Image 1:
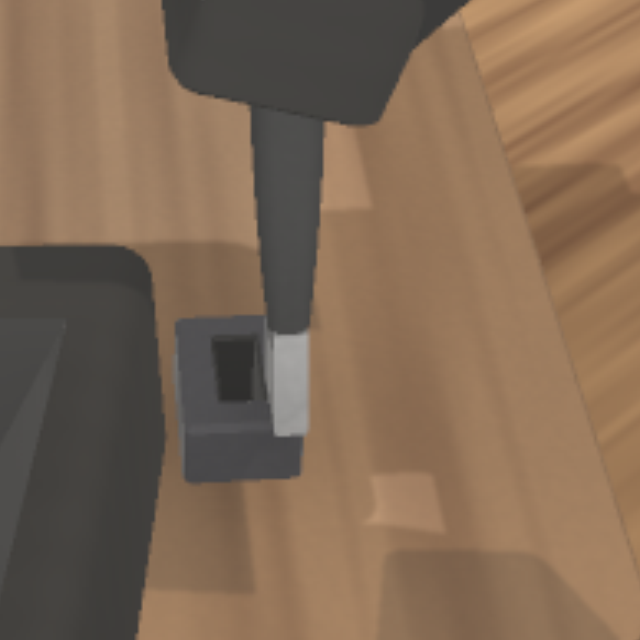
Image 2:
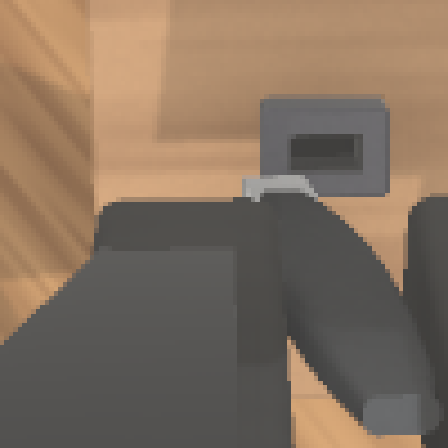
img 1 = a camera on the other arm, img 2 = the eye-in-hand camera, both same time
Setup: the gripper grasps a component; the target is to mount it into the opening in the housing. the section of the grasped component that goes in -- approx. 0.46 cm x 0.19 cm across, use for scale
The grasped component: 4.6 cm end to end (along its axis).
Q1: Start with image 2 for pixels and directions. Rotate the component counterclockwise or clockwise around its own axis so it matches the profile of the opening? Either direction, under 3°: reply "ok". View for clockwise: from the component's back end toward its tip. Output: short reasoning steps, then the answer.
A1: Across its tip, its midline runs from [245, 187] to [298, 186]
Matched to the opening, that would run from [245, 187] to [298, 186]
So it's rolled about 0°
Answer: ok
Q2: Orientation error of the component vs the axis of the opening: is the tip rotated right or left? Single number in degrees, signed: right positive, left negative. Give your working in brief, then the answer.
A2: Tip at [272, 187]
30 mm back along its center line: [338, 303]
If it were straight, that would be at [288, 326]
The difference has a component of 49.1 px right
At about 18.43 px/mm, that's 49.1 / 18.43 = 2.7 mm
Its back end leans asin(2.7 / 30) = 5° that way, so its tip points left
Answer: -5
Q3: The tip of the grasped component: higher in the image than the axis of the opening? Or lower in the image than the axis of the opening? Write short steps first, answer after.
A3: Tip at [272, 187], opening at [326, 154]
Gap along the axis ≈ 0.4 mm
Pushed straight in, it lands at [271, 185]
Its miss has a component of 32.1 px down in the image
Scale that way ≈ 12.61 px/mm
Offset = 32.1 / 12.61 = 2.5 mm
Answer: Lower
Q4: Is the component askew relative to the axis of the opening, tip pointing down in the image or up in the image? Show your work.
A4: Tip at [272, 187]
30 mm back along its center line: [338, 303]
If it were straight, that would be at [288, 326]
The difference has a component of 22.3 px up in the image
At about 17.4 px/mm, that's 22.3 / 17.4 = 1.3 mm
Its back end leans asin(1.3 / 30) = 2° that way, so its tip points down in the image
Answer: Down
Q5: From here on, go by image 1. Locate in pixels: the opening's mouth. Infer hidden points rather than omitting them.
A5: [238, 367]
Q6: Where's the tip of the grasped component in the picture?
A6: [286, 411]
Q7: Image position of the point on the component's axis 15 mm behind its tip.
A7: [286, 205]
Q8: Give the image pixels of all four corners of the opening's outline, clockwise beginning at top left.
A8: [214, 338], [254, 336], [263, 397], [221, 399]
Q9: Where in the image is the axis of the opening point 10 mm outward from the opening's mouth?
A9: [244, 244]
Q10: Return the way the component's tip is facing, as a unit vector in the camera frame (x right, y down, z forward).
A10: [-0.01, 0.82, 0.57]
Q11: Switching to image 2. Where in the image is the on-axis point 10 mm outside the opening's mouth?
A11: [336, 187]
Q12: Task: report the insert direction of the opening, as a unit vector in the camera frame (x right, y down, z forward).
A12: [0.03, -0.22, 0.97]
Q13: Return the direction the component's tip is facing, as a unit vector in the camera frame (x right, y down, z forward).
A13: [-0.06, -0.18, 0.98]
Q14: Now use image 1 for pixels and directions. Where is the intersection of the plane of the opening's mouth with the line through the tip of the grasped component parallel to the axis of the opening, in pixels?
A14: [286, 416]
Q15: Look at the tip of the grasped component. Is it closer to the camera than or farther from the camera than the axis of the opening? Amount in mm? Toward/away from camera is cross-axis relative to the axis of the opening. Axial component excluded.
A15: 3.8 mm closer
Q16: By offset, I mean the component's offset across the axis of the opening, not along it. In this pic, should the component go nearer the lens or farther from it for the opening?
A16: Farther
